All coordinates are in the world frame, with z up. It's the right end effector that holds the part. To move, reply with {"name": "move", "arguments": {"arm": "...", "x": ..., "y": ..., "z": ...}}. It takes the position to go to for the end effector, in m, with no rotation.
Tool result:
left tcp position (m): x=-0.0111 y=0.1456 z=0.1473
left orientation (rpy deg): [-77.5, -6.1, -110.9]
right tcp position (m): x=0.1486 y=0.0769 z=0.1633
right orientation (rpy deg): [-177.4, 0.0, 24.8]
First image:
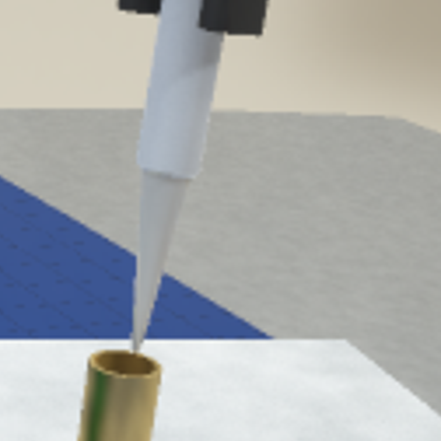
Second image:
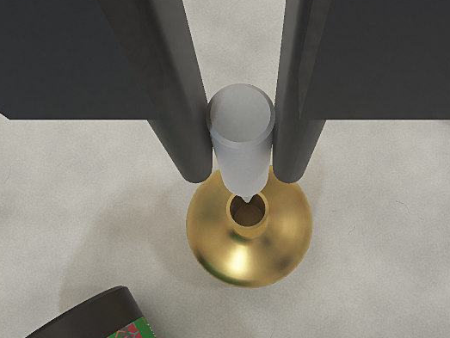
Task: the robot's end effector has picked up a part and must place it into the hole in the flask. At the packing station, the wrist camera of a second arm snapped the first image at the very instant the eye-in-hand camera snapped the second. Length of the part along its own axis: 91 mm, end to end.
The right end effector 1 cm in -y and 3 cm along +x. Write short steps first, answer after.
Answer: Now at x=0.1486 y=0.0769 z=0.1633
Move by x=0.0300 y=-0.0100 z=0.0000
x: 0.1486 + 0.0300 = 0.1786
y: 0.0769 - 0.0100 = 0.0669
z: 0.1633 + 0.0000 = 0.1633
=> {"name": "move", "arguments": {"arm": "right", "x": 0.1786, "y": 0.0669, "z": 0.1633}}
